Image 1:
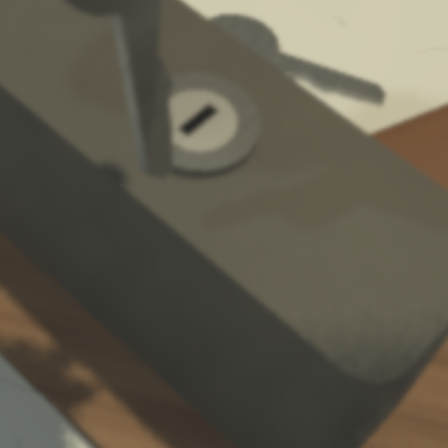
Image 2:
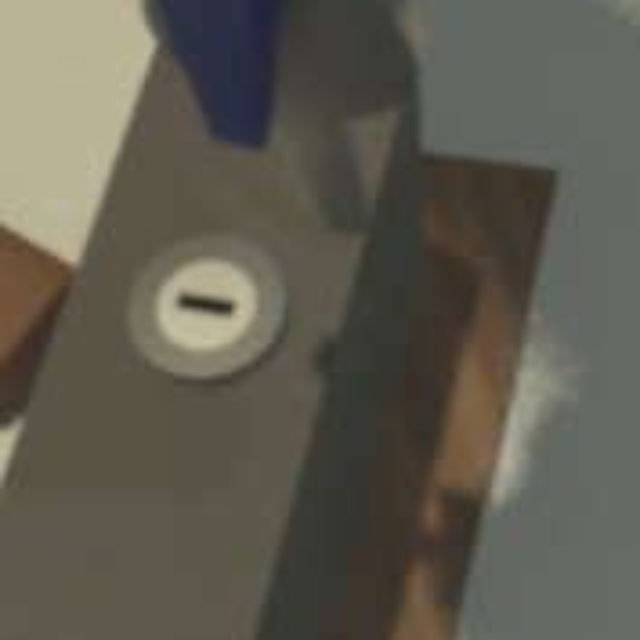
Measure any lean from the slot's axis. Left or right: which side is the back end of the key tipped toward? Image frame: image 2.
Left

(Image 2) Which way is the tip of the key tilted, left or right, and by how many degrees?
Right, 5 degrees

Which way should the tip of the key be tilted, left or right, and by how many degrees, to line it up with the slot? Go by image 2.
Left, 5 degrees

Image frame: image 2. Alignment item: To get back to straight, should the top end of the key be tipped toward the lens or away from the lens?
The top end should be tipped 10° away from the lens.

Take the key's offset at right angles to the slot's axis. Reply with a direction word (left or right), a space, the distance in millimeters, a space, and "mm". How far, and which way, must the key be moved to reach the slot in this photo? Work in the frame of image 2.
left 20 mm
